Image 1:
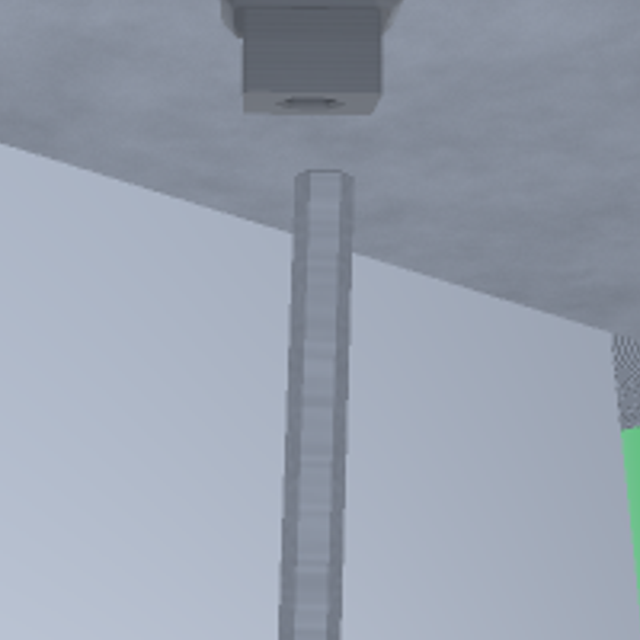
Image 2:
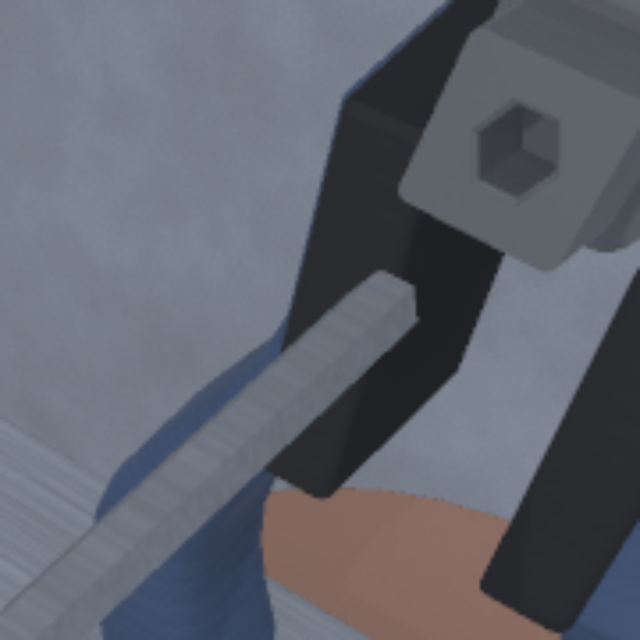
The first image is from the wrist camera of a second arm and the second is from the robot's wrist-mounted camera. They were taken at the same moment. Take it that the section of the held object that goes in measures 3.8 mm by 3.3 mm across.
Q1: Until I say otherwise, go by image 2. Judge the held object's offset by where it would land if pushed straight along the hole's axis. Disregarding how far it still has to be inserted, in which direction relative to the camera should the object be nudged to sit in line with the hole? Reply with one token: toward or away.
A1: toward

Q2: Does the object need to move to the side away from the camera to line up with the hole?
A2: No

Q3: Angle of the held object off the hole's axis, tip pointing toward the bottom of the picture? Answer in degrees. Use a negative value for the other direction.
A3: -4

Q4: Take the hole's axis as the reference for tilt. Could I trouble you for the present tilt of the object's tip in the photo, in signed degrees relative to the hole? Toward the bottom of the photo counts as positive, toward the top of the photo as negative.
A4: -4°

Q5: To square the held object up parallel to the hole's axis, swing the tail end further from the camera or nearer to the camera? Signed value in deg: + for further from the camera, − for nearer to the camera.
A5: -3

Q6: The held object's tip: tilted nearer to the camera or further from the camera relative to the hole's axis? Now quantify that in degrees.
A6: nearer, 3°

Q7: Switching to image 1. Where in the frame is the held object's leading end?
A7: [324, 174]

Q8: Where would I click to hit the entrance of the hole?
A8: [310, 104]

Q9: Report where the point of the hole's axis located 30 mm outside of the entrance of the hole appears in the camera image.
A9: [311, 549]

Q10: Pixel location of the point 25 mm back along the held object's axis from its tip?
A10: [311, 578]

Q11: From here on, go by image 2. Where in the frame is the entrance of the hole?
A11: [514, 154]

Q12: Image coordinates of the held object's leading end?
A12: [386, 303]

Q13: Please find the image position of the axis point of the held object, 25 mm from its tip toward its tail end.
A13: [89, 579]

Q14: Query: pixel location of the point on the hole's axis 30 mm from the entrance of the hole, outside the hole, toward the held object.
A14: [141, 425]

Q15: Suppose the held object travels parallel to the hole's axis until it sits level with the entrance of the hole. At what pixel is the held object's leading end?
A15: [445, 259]

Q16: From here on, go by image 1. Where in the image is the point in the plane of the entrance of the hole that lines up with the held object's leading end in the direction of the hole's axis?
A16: [324, 87]

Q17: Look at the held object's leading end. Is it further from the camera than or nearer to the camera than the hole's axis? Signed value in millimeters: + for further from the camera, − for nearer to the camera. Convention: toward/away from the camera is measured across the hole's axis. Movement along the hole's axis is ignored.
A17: -5.9

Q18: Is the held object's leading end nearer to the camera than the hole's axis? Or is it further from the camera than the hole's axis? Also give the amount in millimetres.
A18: nearer, 5.9 mm
